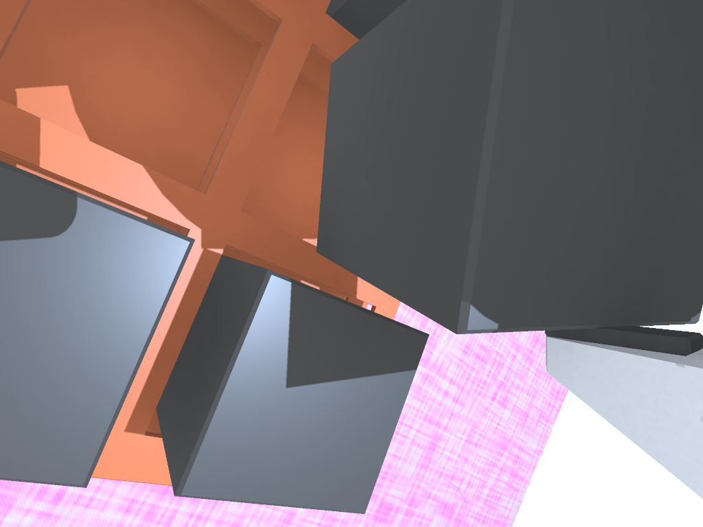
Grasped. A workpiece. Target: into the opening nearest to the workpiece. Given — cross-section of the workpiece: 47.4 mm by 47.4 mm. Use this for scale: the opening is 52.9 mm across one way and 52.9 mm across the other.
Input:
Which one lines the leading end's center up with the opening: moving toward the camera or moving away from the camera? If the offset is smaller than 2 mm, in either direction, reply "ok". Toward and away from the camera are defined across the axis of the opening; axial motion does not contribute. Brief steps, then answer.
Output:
Leading end at (403,171), opening at (352,169)
Gap along the axis ≈ 18.0 mm
Pushed straight in, it lands at (369,177)
Its miss has a component of 15.1 px away from the camera
Scale that way ≈ 2.73 px/mm
Offset = 15.1 / 2.73 = 5.5 mm
Answer: toward
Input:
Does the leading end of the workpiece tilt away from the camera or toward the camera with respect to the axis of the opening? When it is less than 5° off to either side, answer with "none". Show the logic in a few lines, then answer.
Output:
Leading end at (403,171)
50 mm back along its center line: (541,165)
If it were straight, that would be at (574,141)
The difference has a component of 31.0 px toward the camera
At about 3.72 px/mm, that's 31.0 / 3.72 = 8.3 mm
Its back end leans asin(8.3 / 50) = 10° that way, so its leading end points away from the camera
Answer: away
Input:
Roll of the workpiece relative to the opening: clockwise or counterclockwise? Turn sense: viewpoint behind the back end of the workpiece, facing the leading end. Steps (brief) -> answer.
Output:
Across its leading end, its midline runs from (394,251) to (412,85)
Matched to the opening, that would run from (368,245) to (438,96)
So it's rolled about 21° counterclockwise
Answer: counterclockwise
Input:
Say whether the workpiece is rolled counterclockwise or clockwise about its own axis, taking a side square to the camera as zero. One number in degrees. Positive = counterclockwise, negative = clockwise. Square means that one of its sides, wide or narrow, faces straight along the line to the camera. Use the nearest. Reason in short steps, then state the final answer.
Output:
Across its leading end, its midline runs from (394,251) to (412,85)
Square to the camera, that would run from (404,251) to (402,84)
So it's rolled about 8° clockwise
Answer: -8
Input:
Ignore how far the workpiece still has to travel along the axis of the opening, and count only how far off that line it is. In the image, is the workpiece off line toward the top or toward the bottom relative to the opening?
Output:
Toward the bottom
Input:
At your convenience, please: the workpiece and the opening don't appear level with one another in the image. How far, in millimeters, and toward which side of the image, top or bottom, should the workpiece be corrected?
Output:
Toward the top, 3.3 mm
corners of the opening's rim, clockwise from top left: (312,42), (440,137), (386,278), (240,210)
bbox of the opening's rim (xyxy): [240, 42, 440, 278]
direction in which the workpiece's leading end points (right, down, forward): [-0.35, -0.19, 0.92]
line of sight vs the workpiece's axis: 28°
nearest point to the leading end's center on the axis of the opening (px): (385,162)
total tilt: 10°
